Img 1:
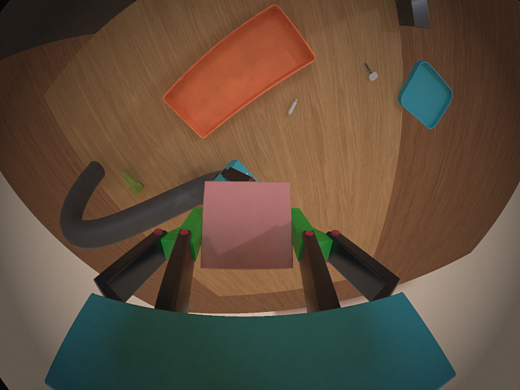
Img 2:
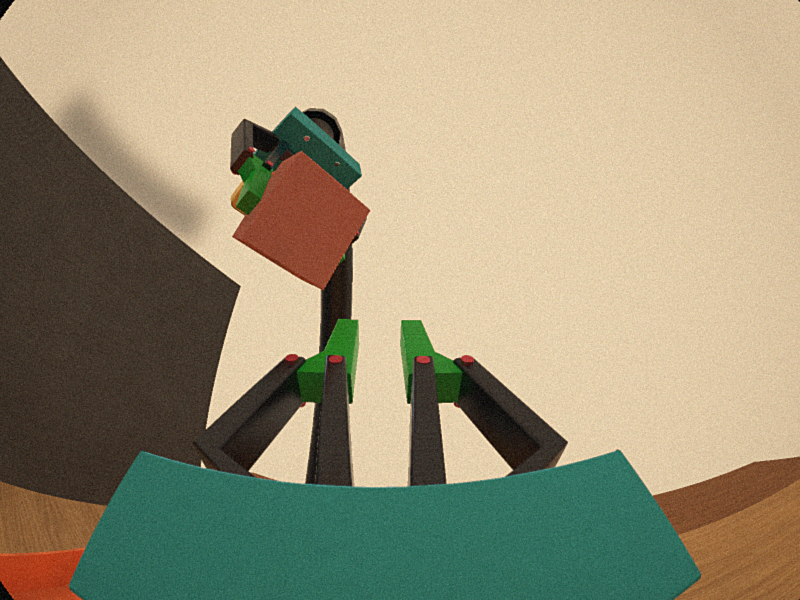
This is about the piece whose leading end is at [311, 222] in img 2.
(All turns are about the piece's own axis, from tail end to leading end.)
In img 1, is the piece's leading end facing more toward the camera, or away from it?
Away

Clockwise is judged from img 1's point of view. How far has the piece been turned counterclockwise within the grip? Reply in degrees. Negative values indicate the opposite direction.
0

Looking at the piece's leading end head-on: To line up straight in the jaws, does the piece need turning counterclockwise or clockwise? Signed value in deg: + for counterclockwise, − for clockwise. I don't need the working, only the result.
0

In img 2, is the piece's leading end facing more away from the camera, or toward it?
Toward
